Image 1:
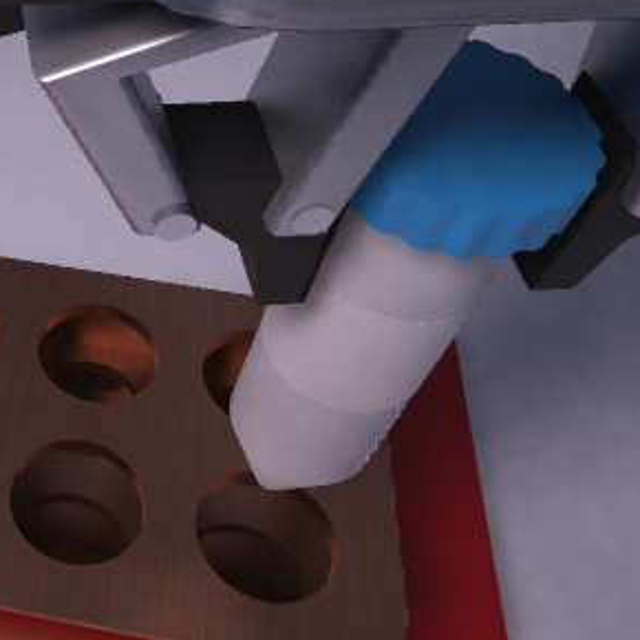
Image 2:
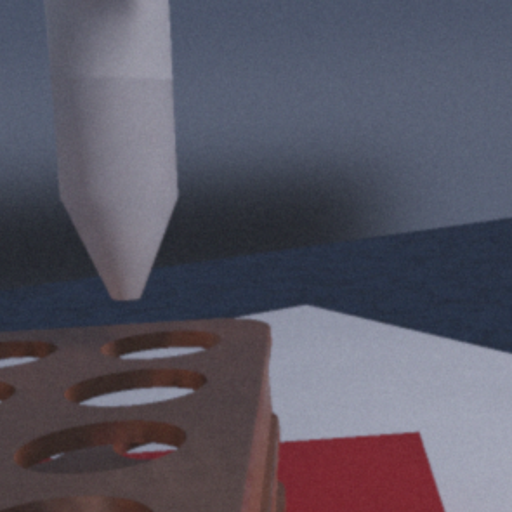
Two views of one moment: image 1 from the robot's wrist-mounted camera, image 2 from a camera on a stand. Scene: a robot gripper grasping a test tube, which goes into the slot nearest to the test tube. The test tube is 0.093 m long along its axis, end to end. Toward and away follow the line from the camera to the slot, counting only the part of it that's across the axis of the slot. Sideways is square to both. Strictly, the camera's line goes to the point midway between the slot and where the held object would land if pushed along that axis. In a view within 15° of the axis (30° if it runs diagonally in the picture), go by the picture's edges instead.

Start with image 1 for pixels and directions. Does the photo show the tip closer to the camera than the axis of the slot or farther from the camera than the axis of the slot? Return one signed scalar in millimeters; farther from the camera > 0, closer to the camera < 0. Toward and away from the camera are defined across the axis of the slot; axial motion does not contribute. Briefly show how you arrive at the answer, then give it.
Image 1: tip at [271, 475], slot at [265, 534]
Image 2: tip at [126, 297], slot at [161, 343]
Let g be the gap along the axis, d the offset away from image 1's camera, and s the offset to the right in image 1
s ≈ -3.6 mm
In image 1 it looks 10.0 mm out along the axis: 0.5 g + 0.86 d + 0.02 s = 10.0
In image 2 it looks 10.8 mm out along the axis: 0.98 g + 0.11 d + 0.18 s = 10.8
Solving: g = 11.1 mm, d = 5.3 mm
Answer: 5.3
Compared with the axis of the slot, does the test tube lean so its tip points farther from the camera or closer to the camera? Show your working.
Tip at [271, 475]
50 mm back along its center line: [351, 326]
If it were straight, that would be at [347, 309]
The difference has a component of 13.0 px closer to the camera
At about 4.94 px/mm, that's 13.0 / 4.94 = 2.6 mm
Its rear end leans asin(2.6 / 50) = 3° that way, so its tip points farther from the camera
Answer: Farther
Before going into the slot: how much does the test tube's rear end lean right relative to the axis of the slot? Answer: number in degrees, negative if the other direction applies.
2
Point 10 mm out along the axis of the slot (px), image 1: [277, 509]
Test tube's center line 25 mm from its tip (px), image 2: [118, 181]
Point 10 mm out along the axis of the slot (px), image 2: [156, 299]
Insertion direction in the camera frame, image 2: [0.04, 0.96, 0.29]
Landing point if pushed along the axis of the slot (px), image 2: [132, 347]
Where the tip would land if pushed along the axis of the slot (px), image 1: [258, 503]
